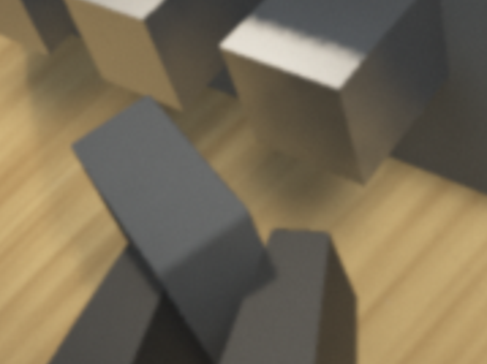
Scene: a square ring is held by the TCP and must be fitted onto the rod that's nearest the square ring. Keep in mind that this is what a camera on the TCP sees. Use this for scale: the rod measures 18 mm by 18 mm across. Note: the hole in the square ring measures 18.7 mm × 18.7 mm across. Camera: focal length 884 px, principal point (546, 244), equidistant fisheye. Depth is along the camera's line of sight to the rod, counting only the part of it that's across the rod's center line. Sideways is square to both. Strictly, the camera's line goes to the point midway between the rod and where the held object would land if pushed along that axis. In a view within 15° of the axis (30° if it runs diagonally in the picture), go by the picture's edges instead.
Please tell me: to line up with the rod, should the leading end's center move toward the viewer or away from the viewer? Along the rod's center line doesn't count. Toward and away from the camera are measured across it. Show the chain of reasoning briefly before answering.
Leading end at (225, 216), rod at (293, 117)
Gap along the axis ≈ 13.3 mm
Pushed straight on, it lands at (286, 140)
Its miss has a component of 22.0 px away from the viewer
Scale that way ≈ 3.51 px/mm
Offset = 22.0 / 3.51 = 6.3 mm
Answer: toward
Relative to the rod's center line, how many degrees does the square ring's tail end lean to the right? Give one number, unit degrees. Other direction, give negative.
-17
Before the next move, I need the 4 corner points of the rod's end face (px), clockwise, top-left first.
(220, 46), (338, 88), (364, 186), (256, 141)
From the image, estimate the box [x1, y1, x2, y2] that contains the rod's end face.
[220, 46, 364, 186]
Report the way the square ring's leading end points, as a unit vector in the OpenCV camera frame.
[0.73, -0.56, 0.40]
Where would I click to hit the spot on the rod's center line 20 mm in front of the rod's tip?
(194, 238)
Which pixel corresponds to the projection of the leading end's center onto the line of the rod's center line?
(228, 195)
